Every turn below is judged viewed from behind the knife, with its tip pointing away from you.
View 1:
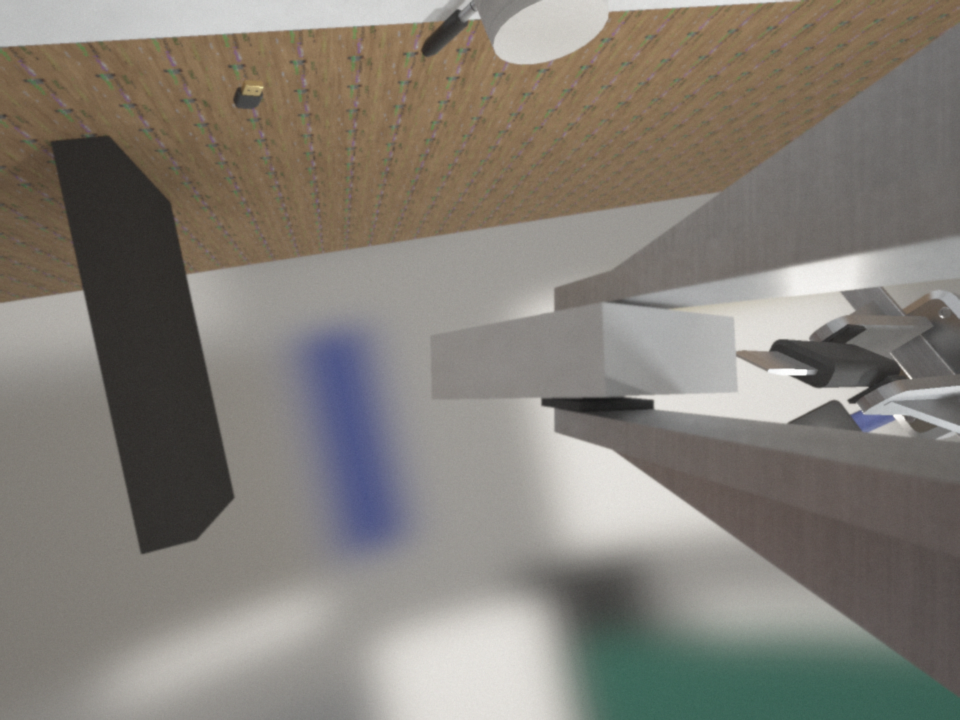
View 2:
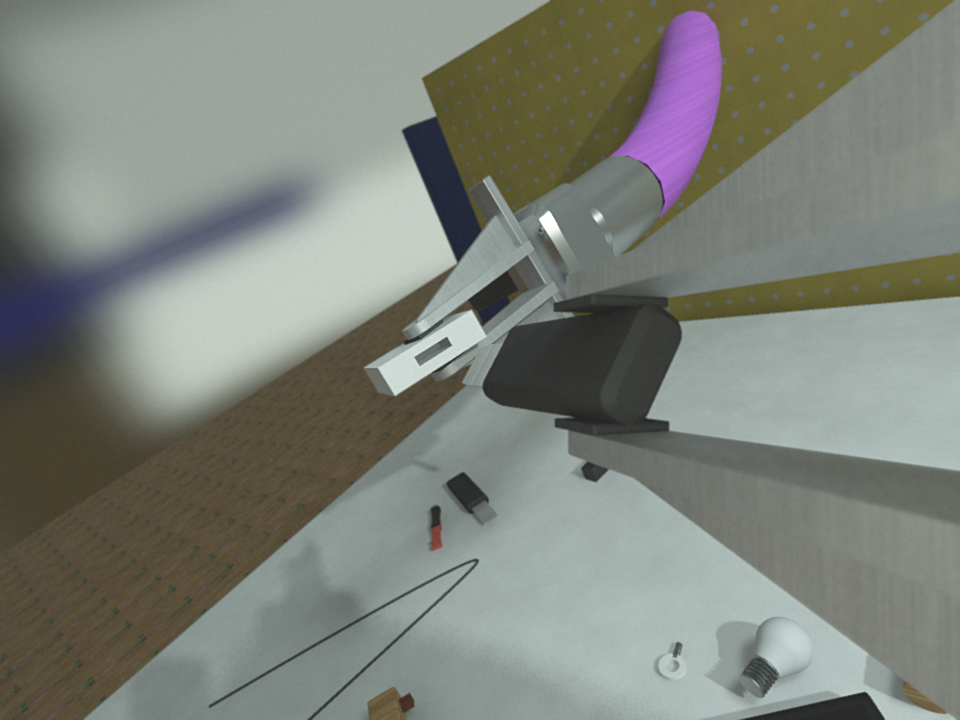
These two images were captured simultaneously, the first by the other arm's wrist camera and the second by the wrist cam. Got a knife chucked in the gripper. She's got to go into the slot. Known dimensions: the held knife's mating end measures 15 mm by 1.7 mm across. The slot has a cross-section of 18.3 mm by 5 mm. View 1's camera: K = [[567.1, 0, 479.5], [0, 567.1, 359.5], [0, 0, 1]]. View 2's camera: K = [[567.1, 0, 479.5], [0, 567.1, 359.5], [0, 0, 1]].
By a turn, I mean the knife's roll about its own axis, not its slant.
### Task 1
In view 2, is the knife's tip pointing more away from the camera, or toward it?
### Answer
away
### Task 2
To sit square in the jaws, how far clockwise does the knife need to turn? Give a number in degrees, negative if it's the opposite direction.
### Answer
-30
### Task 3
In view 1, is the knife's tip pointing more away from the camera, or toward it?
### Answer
toward
